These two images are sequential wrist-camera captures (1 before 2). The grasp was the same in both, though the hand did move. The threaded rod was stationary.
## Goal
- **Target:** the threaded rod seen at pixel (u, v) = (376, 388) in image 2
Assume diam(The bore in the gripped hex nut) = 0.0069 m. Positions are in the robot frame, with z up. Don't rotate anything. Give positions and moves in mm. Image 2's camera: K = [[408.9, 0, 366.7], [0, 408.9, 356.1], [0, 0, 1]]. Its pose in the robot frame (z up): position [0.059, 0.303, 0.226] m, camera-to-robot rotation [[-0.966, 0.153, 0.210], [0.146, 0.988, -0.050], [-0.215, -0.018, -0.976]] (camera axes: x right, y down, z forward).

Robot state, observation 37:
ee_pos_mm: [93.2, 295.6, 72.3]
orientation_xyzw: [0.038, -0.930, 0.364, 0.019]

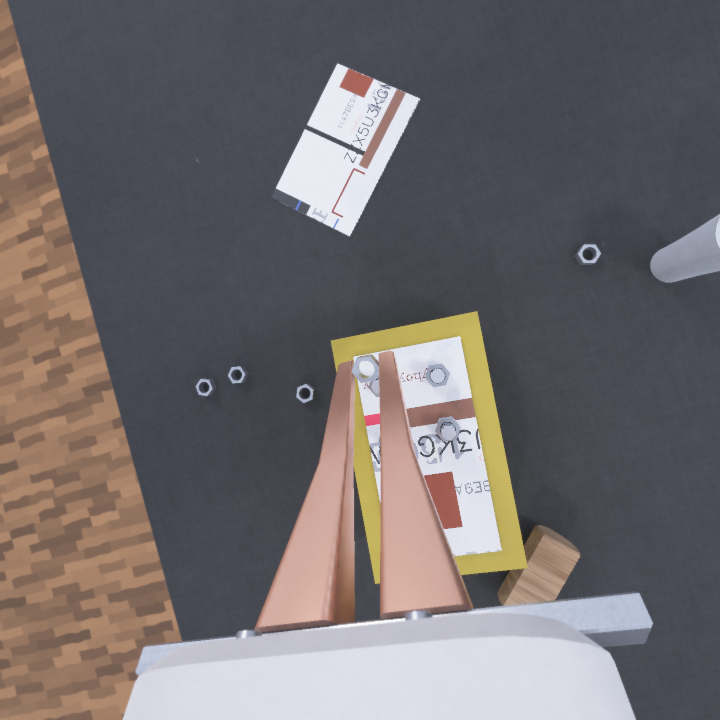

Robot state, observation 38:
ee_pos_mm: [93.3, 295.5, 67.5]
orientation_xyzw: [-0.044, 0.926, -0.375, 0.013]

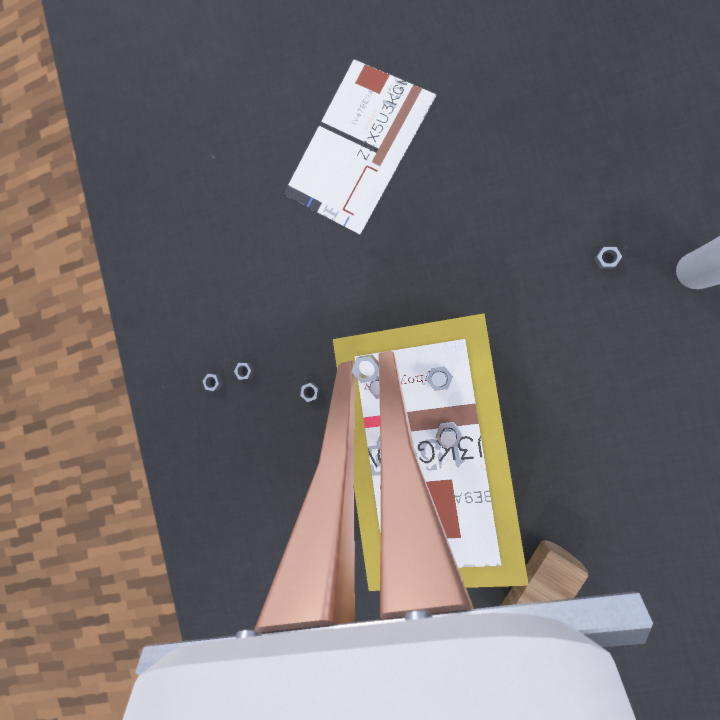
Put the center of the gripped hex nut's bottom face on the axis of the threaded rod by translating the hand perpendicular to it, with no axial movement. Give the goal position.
[92.7, 304.4, 67.5]
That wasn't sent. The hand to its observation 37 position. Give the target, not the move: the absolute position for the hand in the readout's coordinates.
[93.2, 295.6, 72.3]
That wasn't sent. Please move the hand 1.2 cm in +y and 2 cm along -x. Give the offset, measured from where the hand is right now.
[-20.0, 12.0, 0.0]
